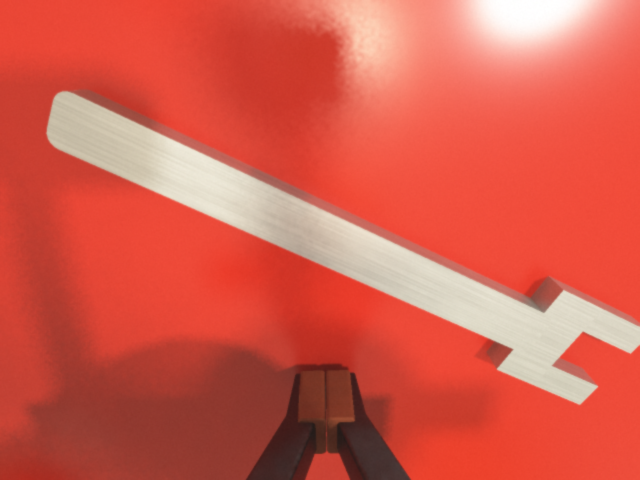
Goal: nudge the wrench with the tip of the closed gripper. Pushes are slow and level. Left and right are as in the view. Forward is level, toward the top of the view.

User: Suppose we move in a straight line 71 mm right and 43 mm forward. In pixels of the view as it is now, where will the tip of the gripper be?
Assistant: (544, 283)

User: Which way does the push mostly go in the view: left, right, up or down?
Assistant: right

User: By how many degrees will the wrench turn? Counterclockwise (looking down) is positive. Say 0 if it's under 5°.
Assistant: 17
